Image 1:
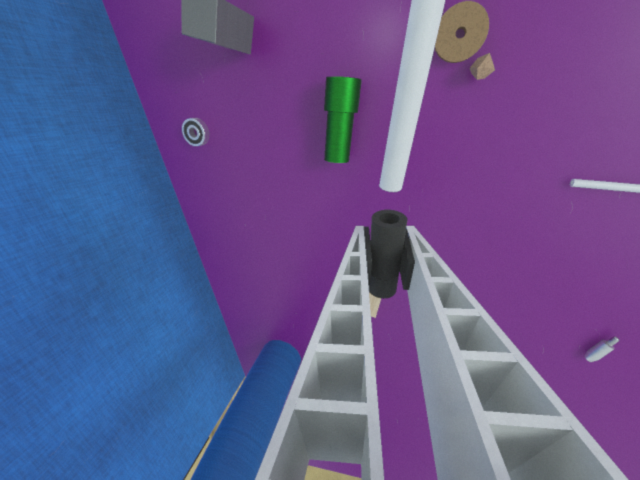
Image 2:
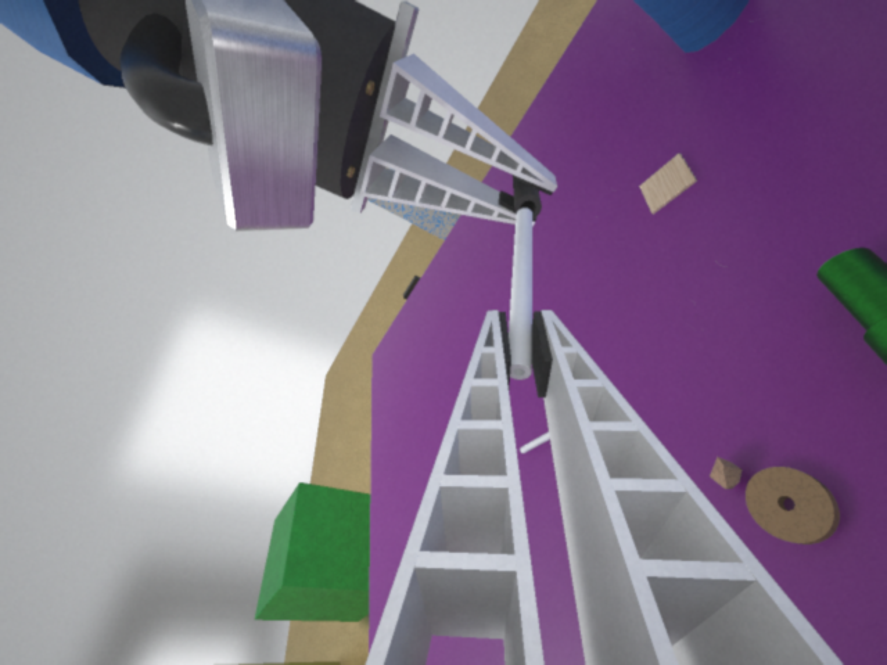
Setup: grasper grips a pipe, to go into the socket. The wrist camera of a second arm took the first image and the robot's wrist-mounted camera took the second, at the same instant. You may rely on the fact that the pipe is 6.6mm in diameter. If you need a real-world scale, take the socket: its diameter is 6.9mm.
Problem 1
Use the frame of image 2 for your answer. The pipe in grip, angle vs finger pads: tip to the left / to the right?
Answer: Right

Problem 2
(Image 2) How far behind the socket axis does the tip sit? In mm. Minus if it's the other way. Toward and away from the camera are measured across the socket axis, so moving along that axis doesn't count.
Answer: -3.0

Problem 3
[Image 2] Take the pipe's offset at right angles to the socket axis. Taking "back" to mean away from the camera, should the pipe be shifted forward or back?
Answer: back

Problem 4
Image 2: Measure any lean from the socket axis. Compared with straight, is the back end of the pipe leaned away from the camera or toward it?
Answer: Away from the camera

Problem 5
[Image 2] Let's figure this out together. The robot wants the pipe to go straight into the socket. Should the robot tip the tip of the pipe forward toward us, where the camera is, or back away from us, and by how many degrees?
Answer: Back away from us, 3 degrees.

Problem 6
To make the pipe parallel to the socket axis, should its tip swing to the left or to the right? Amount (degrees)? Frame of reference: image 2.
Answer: Left, 4°
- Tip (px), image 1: [390, 186]
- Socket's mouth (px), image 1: [389, 218]
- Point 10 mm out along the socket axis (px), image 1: [392, 191]
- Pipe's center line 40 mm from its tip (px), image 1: [425, 16]
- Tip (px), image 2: [524, 215]
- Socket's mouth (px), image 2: [528, 207]
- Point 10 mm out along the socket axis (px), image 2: [529, 217]
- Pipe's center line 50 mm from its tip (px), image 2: [521, 291]
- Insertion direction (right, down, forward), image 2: [0.11, -0.66, 0.74]
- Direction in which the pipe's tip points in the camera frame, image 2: [0.16, -0.70, 0.69]
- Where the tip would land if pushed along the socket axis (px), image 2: [522, 202]
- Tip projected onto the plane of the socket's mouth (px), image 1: [386, 223]
